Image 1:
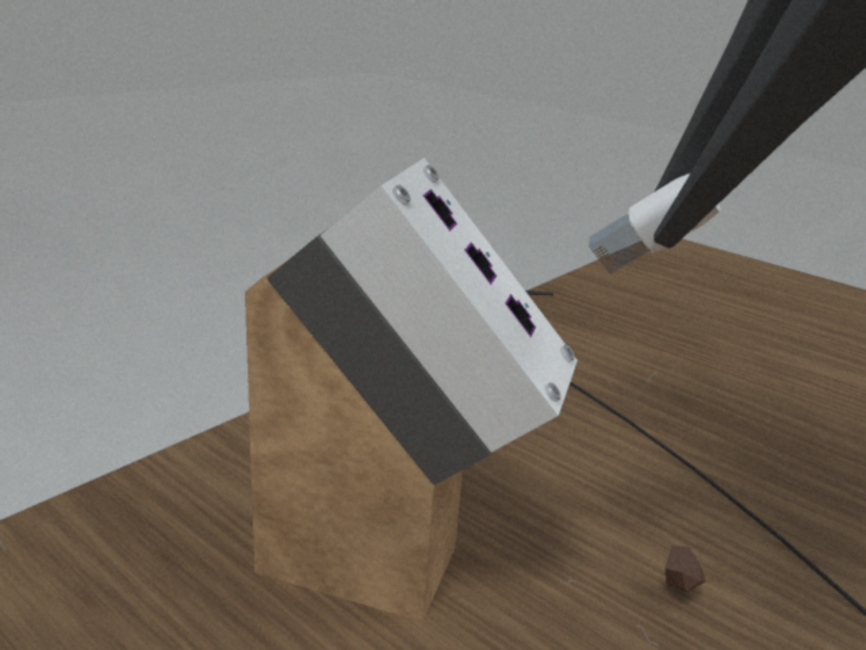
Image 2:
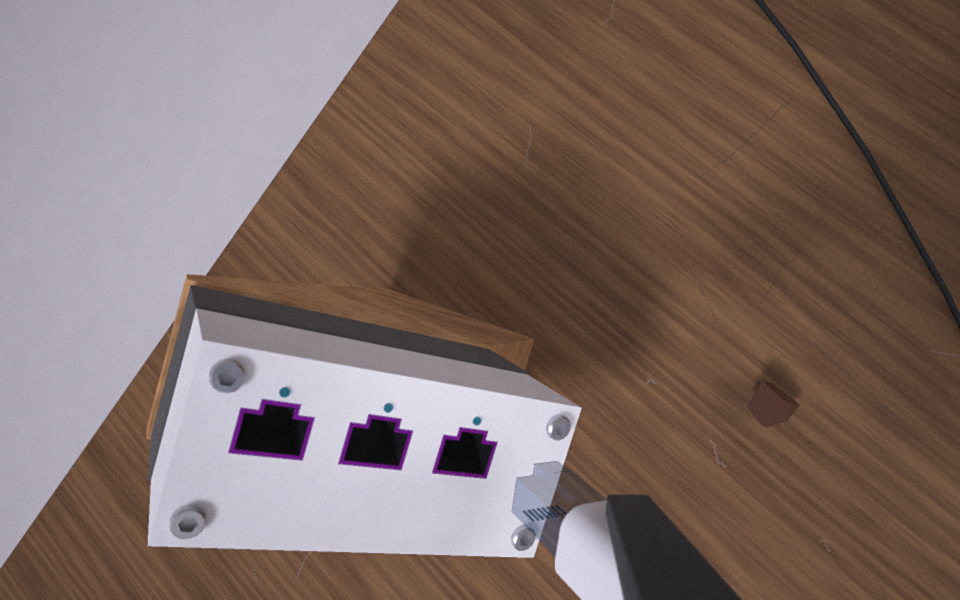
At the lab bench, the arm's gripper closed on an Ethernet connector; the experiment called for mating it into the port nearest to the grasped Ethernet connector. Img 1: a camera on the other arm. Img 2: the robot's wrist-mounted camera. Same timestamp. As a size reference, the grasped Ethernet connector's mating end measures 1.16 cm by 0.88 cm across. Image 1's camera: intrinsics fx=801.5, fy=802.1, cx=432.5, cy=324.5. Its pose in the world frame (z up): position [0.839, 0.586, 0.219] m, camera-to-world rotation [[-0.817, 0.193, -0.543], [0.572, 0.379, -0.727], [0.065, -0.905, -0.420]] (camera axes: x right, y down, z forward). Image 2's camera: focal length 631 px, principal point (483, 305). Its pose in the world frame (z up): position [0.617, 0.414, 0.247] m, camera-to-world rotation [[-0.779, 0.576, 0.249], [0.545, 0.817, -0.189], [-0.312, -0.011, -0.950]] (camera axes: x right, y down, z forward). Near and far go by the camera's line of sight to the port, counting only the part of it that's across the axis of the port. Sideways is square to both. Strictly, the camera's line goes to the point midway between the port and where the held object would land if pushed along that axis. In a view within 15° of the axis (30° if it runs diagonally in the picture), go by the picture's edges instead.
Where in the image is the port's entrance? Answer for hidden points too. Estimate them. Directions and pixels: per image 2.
(465, 457)
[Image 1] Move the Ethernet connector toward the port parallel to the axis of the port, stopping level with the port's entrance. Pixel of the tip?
(523, 304)
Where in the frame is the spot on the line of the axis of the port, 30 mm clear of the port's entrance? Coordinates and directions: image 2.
(533, 526)
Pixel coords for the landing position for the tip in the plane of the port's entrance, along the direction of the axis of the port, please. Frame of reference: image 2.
(470, 426)
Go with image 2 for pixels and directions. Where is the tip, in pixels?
(540, 489)
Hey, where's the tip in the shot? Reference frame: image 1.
(599, 255)
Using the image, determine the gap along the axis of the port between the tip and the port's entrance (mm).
30
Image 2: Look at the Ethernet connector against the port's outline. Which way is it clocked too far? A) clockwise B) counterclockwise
B
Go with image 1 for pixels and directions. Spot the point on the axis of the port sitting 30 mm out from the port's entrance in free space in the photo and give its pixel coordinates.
(597, 266)
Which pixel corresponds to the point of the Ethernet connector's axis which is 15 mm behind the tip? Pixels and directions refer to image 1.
(640, 230)
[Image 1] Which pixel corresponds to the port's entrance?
(520, 315)
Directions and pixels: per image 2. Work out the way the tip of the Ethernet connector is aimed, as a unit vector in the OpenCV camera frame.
[-0.46, -0.24, 0.86]
